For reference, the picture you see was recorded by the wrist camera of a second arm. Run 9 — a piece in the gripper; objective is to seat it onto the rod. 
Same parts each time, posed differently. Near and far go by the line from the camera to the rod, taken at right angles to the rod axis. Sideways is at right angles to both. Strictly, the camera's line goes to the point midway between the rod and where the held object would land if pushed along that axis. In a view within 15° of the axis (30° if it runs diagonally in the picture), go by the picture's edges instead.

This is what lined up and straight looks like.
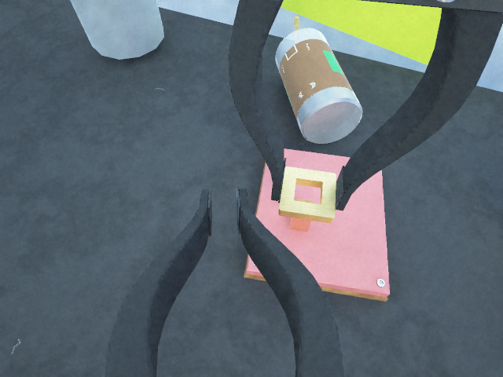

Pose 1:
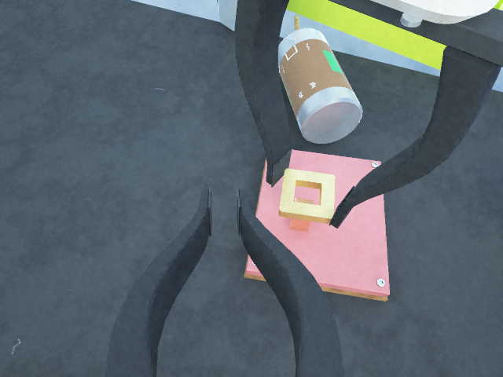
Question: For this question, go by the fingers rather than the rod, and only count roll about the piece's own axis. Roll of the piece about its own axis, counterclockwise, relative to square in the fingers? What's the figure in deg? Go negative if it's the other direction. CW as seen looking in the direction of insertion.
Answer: 29

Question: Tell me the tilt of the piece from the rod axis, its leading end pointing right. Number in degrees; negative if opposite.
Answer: 0

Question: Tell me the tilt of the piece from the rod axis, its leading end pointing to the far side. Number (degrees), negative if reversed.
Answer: 0

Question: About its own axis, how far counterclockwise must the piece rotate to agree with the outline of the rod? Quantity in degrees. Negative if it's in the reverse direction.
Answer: 0

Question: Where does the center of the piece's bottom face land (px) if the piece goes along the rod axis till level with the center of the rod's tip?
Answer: (304, 204)

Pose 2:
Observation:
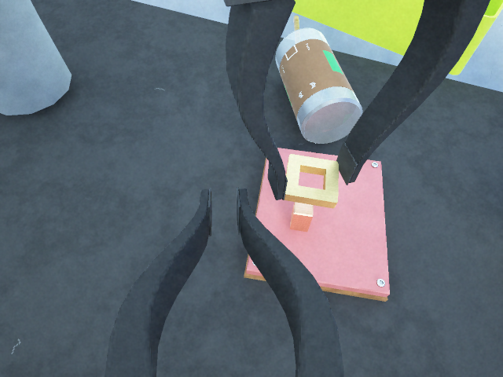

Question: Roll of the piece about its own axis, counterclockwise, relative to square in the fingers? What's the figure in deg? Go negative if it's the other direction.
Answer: -25

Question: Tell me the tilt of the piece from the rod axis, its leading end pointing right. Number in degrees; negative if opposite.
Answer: -1

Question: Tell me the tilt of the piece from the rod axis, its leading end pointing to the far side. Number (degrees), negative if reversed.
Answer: -2

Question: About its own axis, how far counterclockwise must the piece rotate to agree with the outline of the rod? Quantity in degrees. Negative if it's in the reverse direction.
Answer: 0

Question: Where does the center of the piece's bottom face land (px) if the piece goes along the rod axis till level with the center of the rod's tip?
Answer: (307, 193)

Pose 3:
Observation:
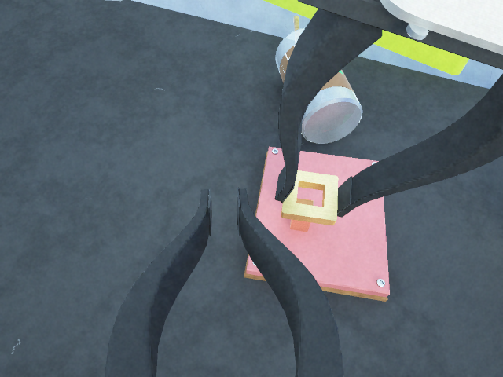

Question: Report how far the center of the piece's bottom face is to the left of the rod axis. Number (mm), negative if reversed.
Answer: -2

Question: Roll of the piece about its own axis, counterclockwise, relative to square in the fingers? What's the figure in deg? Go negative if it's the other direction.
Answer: -1

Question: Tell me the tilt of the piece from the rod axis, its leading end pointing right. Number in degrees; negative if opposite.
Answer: 0

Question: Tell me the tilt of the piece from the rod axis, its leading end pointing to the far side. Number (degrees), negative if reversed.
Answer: 0

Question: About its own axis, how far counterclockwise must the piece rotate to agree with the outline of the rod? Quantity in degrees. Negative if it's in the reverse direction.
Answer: 0

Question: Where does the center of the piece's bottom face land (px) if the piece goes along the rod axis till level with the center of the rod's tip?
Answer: (306, 206)

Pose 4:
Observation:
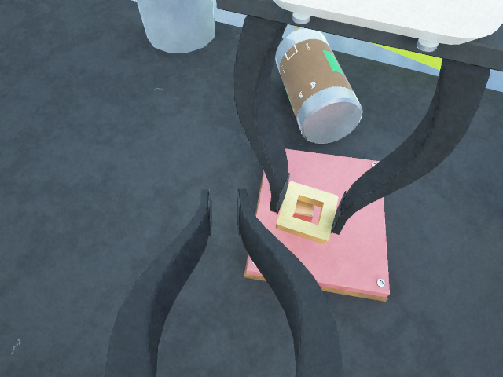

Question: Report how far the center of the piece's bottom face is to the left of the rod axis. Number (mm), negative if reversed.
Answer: -2

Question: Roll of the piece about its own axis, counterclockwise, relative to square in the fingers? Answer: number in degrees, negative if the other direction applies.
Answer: 4

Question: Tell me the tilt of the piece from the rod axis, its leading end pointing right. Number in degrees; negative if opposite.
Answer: -4

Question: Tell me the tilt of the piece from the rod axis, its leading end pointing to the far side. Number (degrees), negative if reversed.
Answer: 2

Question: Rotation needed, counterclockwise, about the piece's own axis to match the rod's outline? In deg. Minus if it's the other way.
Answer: 9

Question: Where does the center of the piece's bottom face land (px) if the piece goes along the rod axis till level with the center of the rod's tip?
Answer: (305, 215)

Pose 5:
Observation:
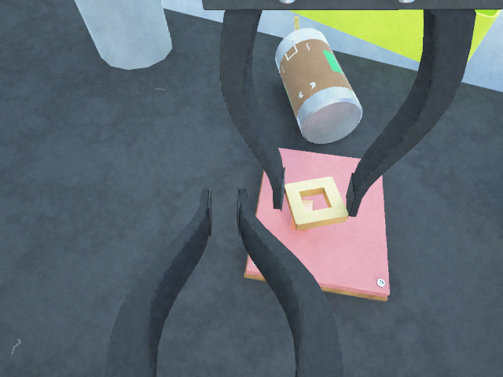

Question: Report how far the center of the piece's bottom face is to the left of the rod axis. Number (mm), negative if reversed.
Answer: -6

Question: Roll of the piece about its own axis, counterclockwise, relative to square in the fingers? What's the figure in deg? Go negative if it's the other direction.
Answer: 19

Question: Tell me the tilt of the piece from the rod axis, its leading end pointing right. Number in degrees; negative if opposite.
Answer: 6

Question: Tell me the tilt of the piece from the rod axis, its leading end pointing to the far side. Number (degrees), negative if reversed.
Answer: -5

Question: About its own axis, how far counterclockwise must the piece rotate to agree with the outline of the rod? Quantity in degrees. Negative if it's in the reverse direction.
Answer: -19

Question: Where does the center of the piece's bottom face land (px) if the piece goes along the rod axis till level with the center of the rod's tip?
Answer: (313, 208)

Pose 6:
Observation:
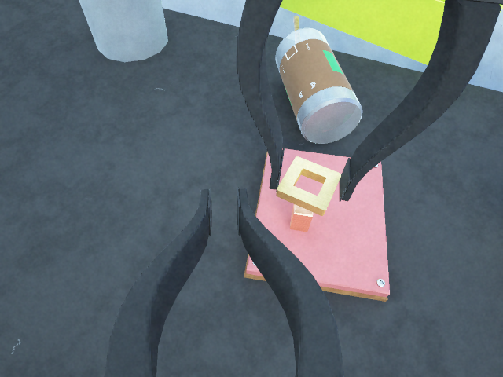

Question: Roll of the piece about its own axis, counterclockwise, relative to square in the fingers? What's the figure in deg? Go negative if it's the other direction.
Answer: -18

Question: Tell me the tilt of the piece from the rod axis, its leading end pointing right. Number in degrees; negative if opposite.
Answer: -1

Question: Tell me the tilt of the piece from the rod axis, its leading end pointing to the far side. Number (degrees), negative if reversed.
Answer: -4

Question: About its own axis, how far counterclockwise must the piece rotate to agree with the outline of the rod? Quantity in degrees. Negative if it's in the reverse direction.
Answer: 18

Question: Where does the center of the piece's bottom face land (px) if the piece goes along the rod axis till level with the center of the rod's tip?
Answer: (306, 193)

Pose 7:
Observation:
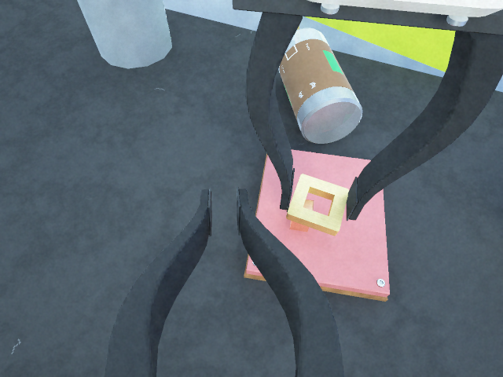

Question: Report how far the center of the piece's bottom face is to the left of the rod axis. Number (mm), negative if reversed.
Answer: -7

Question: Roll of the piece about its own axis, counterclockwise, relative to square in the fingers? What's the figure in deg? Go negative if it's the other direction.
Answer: -11

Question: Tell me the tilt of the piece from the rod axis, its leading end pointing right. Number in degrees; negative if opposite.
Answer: -3

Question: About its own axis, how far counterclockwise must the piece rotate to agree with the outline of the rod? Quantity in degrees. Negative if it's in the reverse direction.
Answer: 11

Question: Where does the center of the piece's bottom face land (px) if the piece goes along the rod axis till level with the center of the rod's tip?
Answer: (315, 209)
